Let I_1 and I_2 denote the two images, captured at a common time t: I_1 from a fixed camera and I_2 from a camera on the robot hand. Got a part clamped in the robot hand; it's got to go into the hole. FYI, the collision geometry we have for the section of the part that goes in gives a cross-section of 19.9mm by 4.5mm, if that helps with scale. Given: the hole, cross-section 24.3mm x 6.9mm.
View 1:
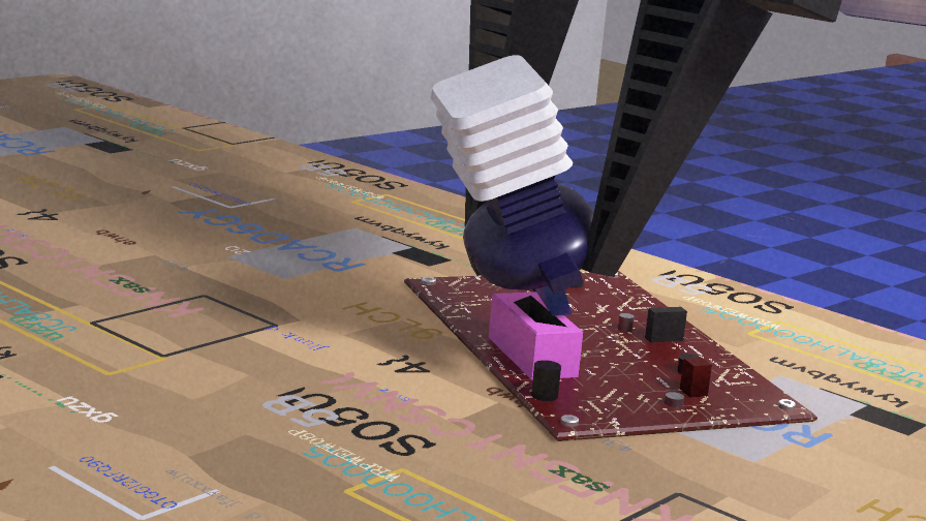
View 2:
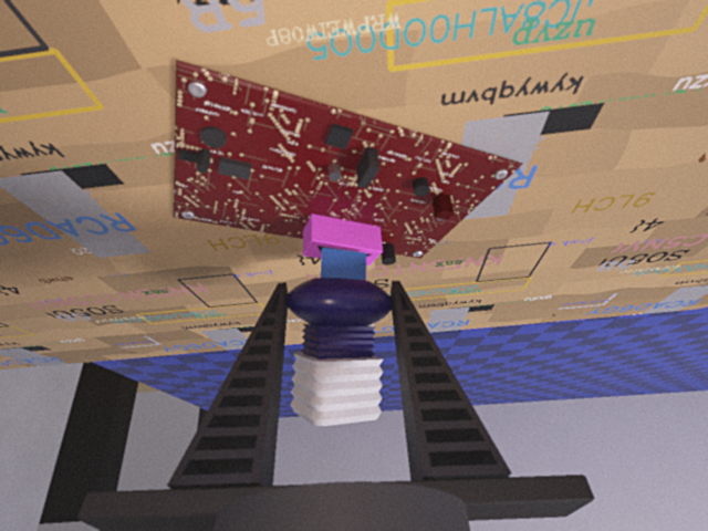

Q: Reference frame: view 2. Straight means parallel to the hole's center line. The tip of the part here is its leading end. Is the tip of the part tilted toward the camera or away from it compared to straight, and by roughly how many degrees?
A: Toward the camera, 23°
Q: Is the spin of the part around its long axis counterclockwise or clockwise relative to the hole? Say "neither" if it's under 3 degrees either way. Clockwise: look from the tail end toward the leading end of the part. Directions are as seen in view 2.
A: clockwise
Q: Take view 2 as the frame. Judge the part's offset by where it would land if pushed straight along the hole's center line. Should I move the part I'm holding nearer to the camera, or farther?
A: I should move it farther.
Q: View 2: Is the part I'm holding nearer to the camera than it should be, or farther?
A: It's nearer than it should be.
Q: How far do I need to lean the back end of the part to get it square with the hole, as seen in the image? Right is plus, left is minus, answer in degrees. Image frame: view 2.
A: 5°
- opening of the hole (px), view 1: x=536, y=311
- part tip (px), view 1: x=552, y=301
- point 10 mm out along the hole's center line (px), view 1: x=540, y=274
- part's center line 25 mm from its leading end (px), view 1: x=527, y=218
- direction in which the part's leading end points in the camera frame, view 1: [0.27, 0.84, 0.47]
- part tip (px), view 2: x=342, y=250
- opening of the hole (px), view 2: x=342, y=254
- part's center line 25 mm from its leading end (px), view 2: x=339, y=314
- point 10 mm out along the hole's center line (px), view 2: x=343, y=276
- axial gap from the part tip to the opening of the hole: 2 mm
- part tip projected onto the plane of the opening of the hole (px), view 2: x=342, y=247
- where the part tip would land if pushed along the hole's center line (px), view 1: x=551, y=307
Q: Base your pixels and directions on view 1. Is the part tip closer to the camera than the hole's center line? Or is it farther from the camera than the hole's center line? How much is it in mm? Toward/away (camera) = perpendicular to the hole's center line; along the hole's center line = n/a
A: 4 mm farther
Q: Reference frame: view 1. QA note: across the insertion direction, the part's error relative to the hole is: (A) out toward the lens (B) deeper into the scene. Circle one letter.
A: B
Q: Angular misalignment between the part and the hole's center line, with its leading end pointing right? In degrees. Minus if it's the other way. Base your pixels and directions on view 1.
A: +19
